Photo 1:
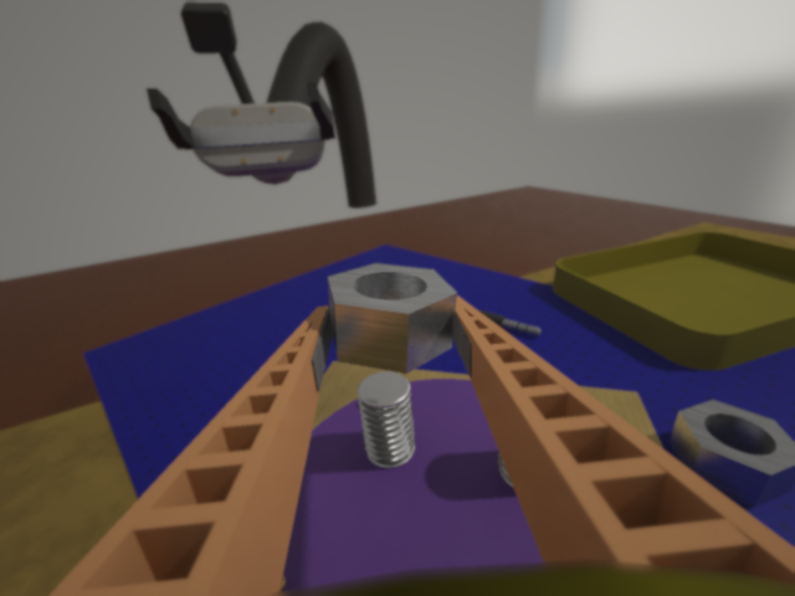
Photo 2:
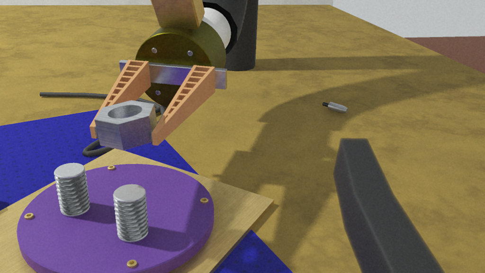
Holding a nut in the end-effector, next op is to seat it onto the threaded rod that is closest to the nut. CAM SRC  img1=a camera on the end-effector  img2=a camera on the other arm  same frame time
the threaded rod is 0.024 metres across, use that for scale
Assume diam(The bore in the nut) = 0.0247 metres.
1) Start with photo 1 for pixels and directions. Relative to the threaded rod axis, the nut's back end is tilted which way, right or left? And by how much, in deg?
right, 6°
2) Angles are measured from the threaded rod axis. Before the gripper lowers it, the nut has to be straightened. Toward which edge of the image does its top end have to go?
Left
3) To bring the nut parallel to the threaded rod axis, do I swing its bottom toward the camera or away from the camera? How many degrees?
away, 1°
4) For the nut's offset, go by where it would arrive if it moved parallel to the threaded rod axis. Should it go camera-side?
No.
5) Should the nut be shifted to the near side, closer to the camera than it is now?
No
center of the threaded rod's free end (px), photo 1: (383, 386)
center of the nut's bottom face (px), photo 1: (388, 338)
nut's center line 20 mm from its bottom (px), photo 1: (389, 285)
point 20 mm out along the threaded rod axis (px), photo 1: (379, 348)
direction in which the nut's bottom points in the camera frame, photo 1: [-0.02, 0.91, 0.41]
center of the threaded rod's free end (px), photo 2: (129, 192)
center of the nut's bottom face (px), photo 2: (130, 136)
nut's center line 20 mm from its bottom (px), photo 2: (125, 112)
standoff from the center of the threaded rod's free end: 36 mm
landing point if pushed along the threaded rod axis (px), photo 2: (133, 178)
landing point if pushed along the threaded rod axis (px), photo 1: (396, 415)
